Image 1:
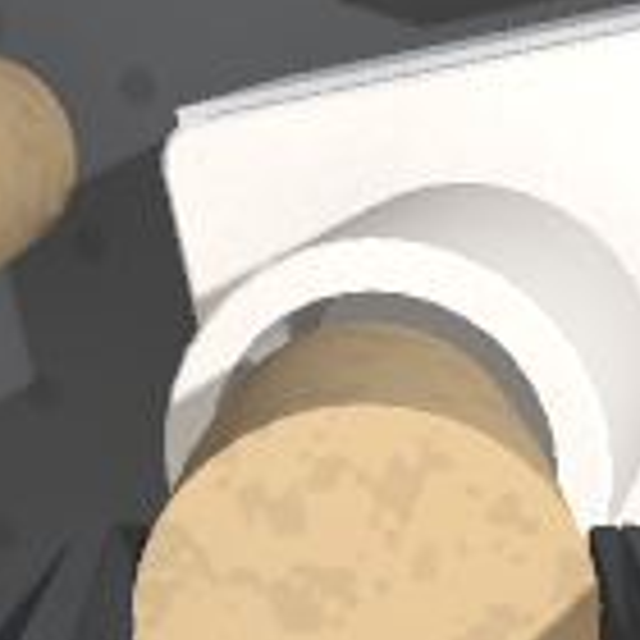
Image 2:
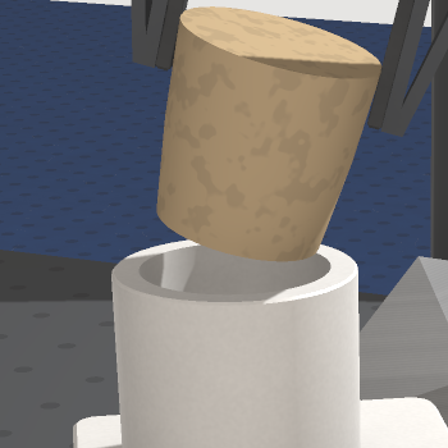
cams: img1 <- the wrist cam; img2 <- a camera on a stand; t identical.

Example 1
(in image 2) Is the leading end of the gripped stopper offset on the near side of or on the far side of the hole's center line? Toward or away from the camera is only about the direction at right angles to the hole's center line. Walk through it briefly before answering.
Image 2: leading end at (238, 227), hole at (235, 267)
Image 1: leading end at (366, 477), hole at (379, 468)
Let g be the gap along the axis, d the offset away from image 2's camera, and s the offset to the right in image 2
s ≈ 0.7 mm
In image 2 it looks 5.9 mm out along the axis: 0.96 g + 0.27 d = 5.9
In image 1 it looks -0.2 mm across the axis (right is positive): -0.76 d + 0.65 s = -0.2
Solving: g = 5.9 mm, d = 0.9 mm
So: Far side
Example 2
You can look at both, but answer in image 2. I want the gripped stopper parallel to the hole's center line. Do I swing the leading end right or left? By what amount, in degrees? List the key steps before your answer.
Leading end at (238, 227)
20 mm back along its center line: (268, 100)
If it were straight, that would be at (233, 93)
The difference has a component of 34.7 px right
At about 6.92 px/mm, that's 34.7 / 6.92 = 5.0 mm
Its rear end leans asin(5.0 / 20) = 14° that way, so its leading end points left
So: Right, 14°
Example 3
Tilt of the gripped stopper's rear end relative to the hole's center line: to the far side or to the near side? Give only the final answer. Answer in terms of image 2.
Near side
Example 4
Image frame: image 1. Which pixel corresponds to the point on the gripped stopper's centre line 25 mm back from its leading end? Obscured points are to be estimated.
(366, 605)
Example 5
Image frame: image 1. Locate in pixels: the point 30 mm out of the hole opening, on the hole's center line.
(262, 589)
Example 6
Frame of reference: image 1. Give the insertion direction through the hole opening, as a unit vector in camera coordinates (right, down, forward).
[0.28, -0.26, 0.92]
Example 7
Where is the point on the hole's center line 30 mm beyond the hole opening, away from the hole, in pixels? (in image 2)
(227, 66)
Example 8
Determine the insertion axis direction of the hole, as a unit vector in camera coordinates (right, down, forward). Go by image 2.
[-0.01, 0.93, 0.38]
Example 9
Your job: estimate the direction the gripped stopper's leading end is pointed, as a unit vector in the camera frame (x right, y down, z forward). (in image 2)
[-0.27, 0.87, 0.41]
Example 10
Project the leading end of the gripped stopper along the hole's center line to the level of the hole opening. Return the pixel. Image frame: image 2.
(239, 265)
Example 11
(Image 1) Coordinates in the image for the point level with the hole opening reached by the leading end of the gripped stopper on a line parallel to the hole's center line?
(386, 457)
